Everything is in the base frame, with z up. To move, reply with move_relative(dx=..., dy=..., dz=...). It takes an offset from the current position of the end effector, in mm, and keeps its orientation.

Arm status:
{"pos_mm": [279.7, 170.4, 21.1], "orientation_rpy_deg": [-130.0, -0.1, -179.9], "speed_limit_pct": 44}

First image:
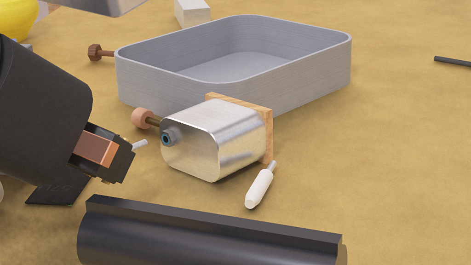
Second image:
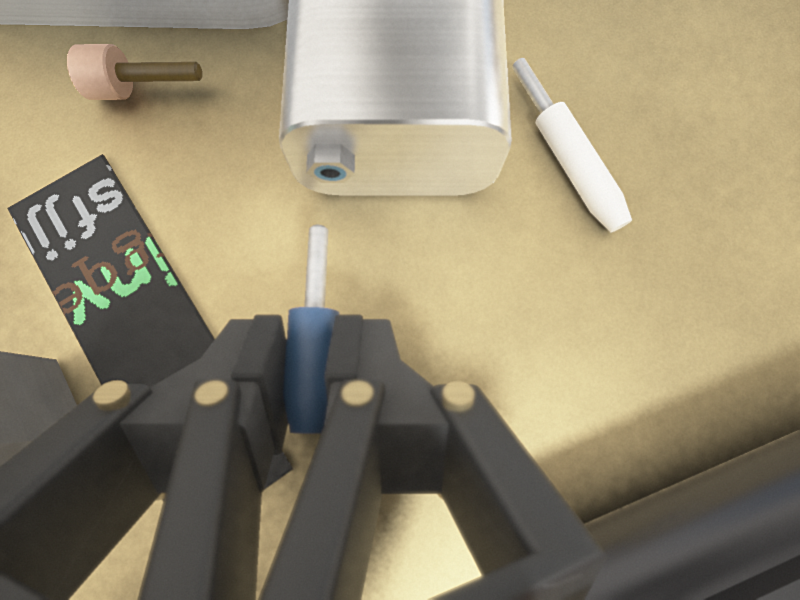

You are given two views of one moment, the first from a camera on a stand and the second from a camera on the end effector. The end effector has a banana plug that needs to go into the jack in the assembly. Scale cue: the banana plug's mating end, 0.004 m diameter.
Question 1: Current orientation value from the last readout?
[-130.0, -0.1, -179.9]

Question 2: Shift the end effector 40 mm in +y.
move_relative(dx=0.0, dy=40.0, dz=0.0)
